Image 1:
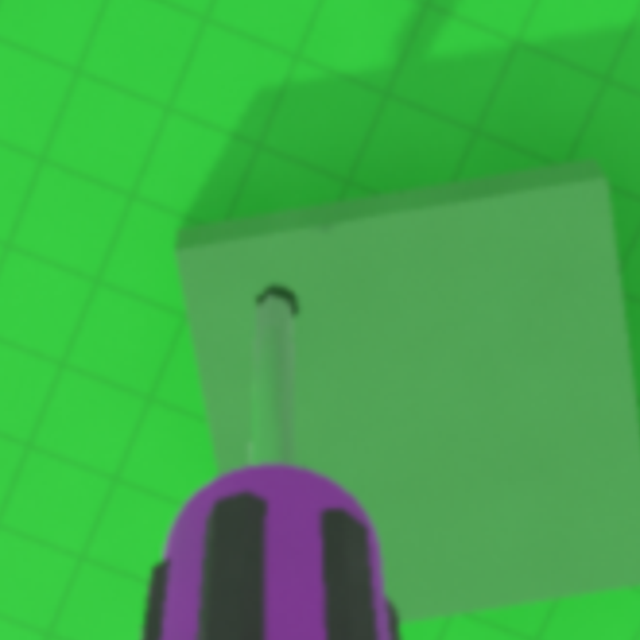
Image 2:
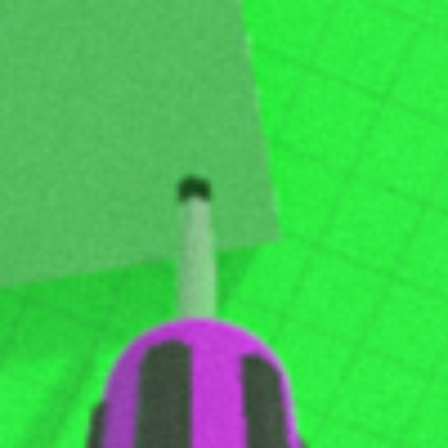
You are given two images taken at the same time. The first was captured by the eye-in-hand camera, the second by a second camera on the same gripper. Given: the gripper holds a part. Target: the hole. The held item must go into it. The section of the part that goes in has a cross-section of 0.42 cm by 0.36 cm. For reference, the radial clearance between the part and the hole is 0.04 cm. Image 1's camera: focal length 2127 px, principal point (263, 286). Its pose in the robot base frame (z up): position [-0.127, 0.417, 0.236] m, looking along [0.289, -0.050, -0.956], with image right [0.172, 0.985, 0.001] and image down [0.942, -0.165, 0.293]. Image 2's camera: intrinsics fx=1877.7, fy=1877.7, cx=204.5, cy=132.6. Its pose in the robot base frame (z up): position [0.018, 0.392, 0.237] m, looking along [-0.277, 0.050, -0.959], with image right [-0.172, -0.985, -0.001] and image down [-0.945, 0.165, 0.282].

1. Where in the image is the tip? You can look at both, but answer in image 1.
(274, 312)
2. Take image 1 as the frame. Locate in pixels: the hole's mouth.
(277, 305)
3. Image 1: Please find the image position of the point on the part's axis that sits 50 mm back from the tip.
(272, 502)
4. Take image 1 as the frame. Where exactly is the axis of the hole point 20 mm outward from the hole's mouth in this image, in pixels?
(279, 364)
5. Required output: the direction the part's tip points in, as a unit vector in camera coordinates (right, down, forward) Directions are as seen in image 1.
[0.01, -0.32, 0.95]
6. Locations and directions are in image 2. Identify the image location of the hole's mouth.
(192, 193)
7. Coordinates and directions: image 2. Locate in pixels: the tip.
(195, 212)
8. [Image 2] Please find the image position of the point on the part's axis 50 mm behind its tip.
(196, 360)
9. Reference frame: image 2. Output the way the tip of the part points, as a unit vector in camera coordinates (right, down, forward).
[-0.01, -0.25, 0.97]
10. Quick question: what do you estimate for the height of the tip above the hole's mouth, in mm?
5.1 mm
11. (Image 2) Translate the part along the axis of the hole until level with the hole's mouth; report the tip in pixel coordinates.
(195, 199)
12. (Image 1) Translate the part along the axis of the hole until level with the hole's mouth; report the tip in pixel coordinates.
(274, 298)
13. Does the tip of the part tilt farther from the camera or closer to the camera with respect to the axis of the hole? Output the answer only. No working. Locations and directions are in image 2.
farther
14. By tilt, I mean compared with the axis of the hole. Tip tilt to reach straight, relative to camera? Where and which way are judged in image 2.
1.7° toward the camera.
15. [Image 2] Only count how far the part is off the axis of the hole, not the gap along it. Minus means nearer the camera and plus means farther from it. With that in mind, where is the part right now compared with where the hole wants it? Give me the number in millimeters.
+0.8 mm
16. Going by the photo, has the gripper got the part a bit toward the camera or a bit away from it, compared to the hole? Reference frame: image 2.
A bit away from the camera, 0.8 mm.
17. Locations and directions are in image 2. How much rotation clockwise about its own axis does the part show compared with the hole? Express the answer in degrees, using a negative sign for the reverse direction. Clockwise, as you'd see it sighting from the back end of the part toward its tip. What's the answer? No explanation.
-1.6
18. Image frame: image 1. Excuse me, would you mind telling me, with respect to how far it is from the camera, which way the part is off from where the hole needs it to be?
Too near the camera
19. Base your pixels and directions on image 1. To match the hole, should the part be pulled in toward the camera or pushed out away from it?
Pushed out
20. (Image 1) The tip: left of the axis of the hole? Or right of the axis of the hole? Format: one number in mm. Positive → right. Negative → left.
-0.4
